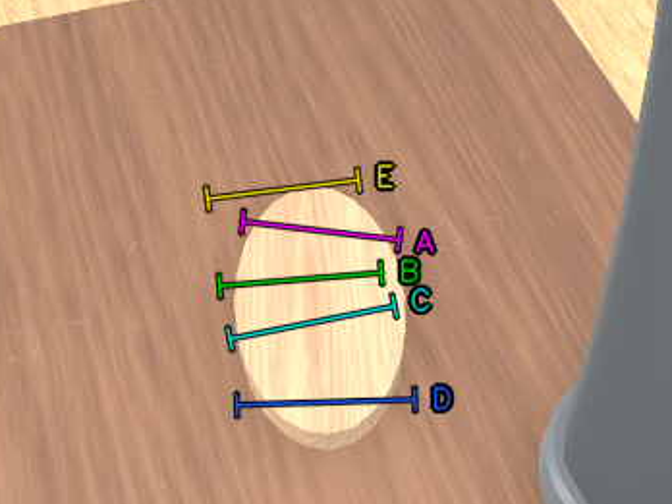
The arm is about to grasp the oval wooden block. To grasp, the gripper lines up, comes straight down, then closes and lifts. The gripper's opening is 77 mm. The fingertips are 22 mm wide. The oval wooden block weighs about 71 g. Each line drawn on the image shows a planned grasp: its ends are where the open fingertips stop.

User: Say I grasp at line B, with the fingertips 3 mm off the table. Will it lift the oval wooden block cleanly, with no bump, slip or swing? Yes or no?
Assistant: No
